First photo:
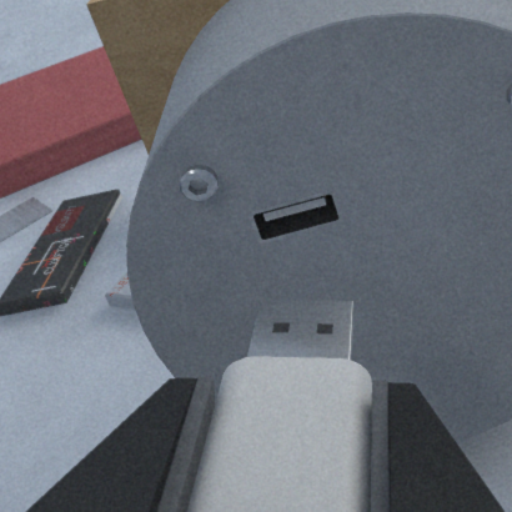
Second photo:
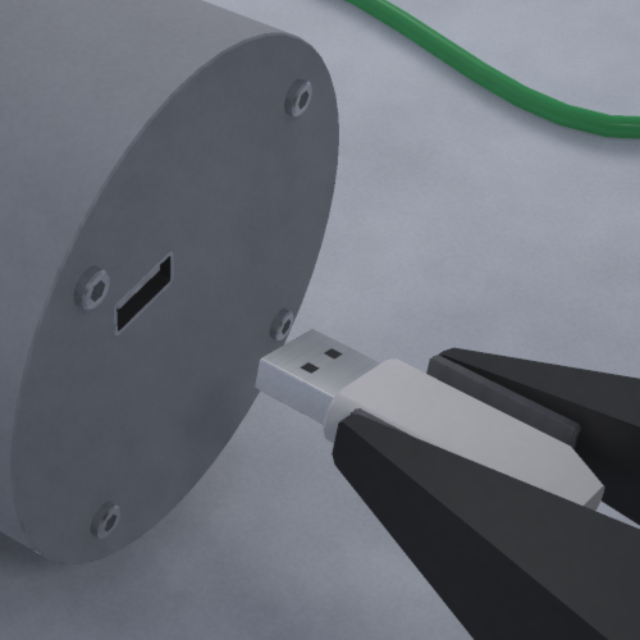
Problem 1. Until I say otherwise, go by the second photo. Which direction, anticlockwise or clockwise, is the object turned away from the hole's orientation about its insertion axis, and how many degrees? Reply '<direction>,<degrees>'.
clockwise,15
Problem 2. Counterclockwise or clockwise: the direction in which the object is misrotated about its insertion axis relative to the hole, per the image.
clockwise
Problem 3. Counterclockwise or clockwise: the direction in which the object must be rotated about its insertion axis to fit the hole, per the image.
counterclockwise
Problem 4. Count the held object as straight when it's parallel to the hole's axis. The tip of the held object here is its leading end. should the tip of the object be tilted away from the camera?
no
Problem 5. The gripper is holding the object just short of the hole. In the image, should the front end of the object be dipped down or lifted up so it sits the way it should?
down
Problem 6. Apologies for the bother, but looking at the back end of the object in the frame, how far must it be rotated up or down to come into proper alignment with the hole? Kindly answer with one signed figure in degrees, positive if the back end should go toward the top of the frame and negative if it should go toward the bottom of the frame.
+2°
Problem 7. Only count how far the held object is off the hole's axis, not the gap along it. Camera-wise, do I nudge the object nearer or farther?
nearer
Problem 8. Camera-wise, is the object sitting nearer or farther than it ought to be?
farther
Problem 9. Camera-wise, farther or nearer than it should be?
Farther
